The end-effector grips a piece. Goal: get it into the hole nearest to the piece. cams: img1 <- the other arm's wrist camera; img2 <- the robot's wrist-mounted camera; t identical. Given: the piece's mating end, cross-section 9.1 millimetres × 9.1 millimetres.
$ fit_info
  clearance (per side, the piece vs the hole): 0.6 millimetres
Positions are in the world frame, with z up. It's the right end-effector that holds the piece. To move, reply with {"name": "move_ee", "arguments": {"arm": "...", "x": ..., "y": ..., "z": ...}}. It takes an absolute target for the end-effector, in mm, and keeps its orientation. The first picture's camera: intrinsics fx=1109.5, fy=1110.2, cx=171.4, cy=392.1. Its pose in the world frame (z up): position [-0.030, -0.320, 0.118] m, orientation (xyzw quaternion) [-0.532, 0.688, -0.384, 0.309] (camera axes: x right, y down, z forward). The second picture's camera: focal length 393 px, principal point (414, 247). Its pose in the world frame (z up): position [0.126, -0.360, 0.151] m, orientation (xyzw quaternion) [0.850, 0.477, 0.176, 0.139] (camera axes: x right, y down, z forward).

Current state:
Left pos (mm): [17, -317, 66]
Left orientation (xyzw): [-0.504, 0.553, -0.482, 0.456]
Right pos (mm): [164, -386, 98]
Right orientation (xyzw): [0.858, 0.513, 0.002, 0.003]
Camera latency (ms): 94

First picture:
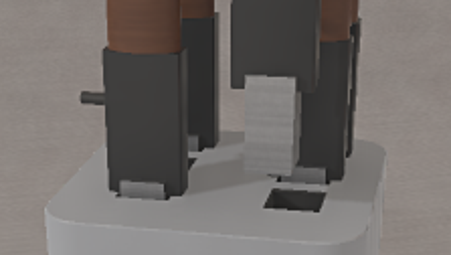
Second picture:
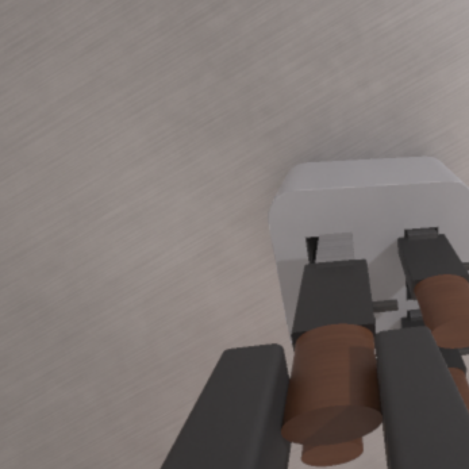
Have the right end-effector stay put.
{"name": "move_ee", "arguments": {"arm": "right", "x": 164, "y": -386, "z": 98}}
